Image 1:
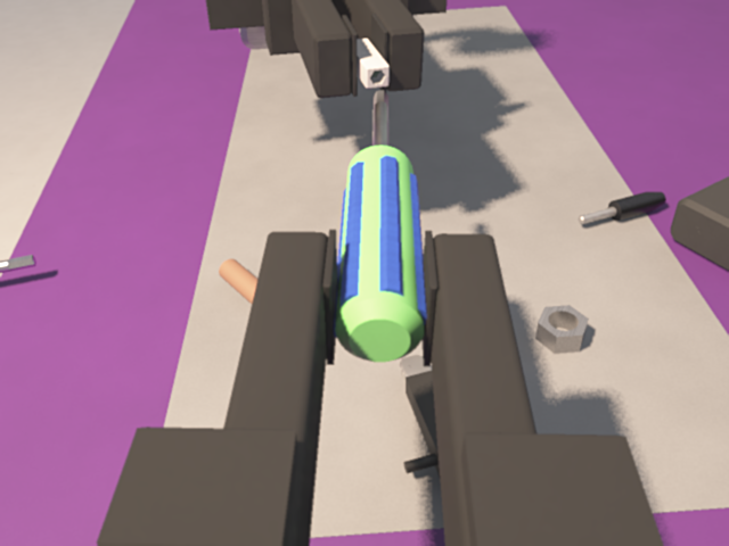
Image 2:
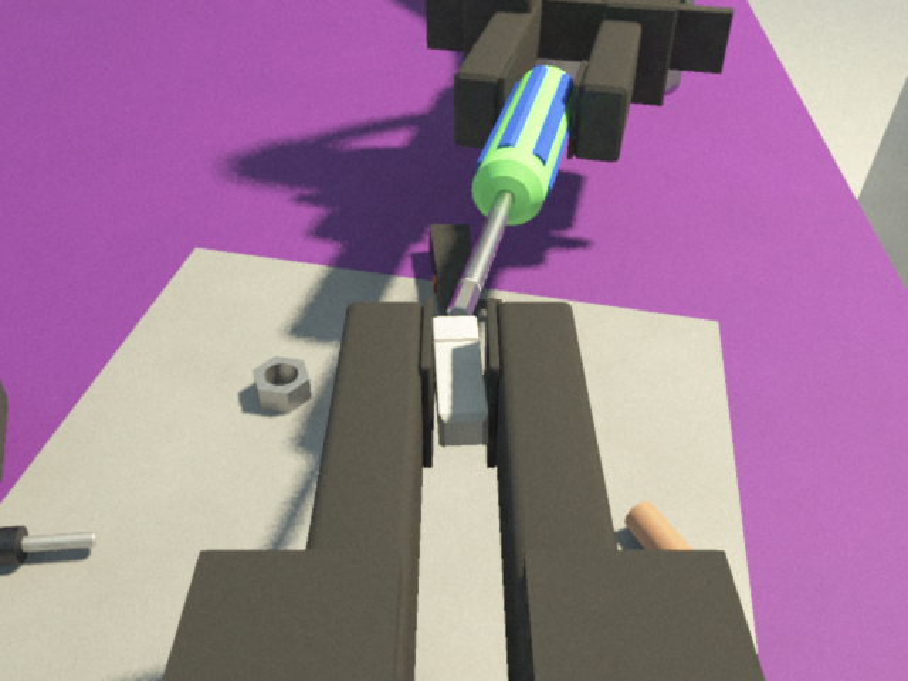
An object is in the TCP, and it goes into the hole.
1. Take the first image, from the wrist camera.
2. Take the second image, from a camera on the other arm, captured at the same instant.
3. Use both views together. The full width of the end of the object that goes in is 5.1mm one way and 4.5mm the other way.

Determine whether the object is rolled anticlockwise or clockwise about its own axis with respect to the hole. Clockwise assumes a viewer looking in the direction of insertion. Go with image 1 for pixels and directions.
Anticlockwise
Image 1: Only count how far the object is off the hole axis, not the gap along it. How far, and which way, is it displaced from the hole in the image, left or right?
1.6 mm left
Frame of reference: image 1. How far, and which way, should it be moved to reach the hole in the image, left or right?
1.6 mm right
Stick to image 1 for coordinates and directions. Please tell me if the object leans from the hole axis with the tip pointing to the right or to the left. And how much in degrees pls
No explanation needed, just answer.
17 deg right
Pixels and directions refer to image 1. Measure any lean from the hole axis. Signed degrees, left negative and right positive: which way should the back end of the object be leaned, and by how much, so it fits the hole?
+17°
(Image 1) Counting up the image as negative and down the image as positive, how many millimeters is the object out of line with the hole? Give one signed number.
+2.9 mm
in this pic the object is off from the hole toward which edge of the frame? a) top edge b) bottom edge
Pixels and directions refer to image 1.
b
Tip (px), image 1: (381, 96)
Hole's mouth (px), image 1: (377, 77)
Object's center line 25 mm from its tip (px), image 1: (380, 128)
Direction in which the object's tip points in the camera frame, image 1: [0.02, -0.63, 0.78]
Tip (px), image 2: (458, 315)
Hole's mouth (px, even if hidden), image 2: (453, 331)
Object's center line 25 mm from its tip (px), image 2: (483, 252)
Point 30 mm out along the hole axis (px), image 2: (445, 250)
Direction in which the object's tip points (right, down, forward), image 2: [-0.24, 0.61, -0.76]
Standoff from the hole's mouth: 9.2 mm
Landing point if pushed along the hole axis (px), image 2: (461, 342)
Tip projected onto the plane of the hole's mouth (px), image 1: (373, 85)
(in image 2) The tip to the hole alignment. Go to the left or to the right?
Left
